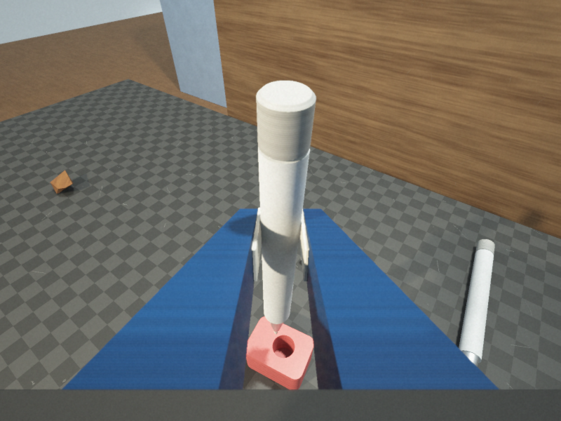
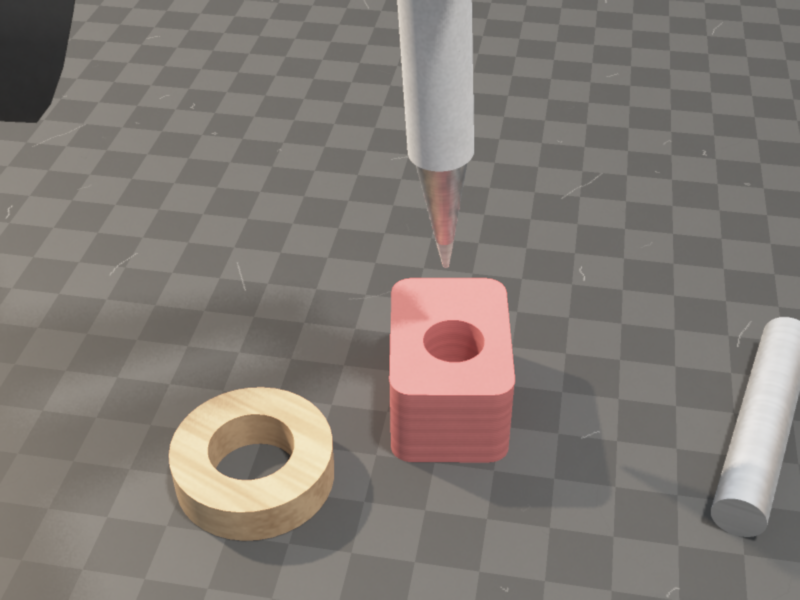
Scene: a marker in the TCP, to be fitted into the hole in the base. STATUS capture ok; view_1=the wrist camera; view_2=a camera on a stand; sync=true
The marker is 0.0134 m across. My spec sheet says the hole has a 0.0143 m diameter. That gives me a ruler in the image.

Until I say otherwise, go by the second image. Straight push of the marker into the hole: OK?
No. Swing the marker's rear end 3° right and 3° away from the camera, pivoting on its leading end. Shift the marker 2.3 mm right and 4.1 mm towards the camera. Then push it straight in.
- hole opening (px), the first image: (283, 346)
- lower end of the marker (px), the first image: (276, 333)
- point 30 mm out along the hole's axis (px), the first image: (284, 324)
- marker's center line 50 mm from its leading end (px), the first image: (277, 294)
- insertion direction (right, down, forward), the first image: [0.00, 0.72, 0.69]
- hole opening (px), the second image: (453, 340)
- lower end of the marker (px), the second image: (445, 265)
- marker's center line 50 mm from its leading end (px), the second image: (437, 72)
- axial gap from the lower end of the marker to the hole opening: 19.1 mm
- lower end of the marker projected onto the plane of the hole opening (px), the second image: (444, 328)
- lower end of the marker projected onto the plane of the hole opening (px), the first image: (276, 346)
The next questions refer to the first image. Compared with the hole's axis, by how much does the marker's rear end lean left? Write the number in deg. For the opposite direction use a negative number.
-1
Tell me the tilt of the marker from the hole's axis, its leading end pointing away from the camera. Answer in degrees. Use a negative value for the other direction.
+4
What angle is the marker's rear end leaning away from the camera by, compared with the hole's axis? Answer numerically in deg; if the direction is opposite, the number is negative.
-4
